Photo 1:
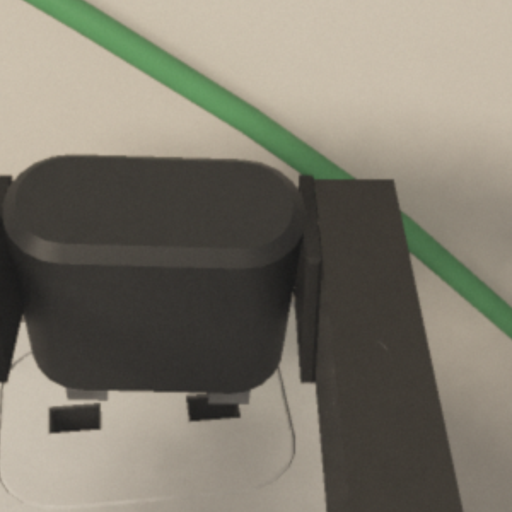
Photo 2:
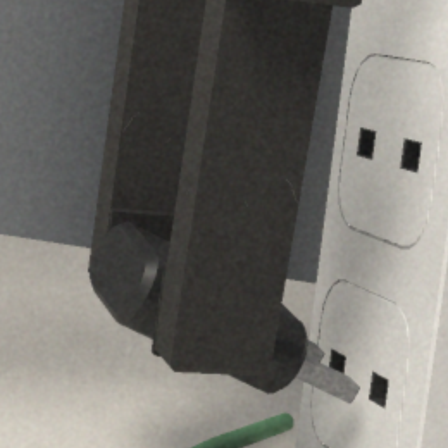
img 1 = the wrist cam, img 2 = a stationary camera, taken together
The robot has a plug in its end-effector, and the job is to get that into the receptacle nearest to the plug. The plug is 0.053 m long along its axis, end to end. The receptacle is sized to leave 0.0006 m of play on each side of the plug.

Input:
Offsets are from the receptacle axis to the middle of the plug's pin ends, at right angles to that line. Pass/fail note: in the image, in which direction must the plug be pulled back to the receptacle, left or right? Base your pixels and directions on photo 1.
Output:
Left

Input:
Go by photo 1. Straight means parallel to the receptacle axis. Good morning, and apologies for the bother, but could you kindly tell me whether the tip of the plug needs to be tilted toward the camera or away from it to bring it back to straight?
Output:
Toward

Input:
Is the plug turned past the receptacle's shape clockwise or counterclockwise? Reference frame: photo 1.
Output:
clockwise
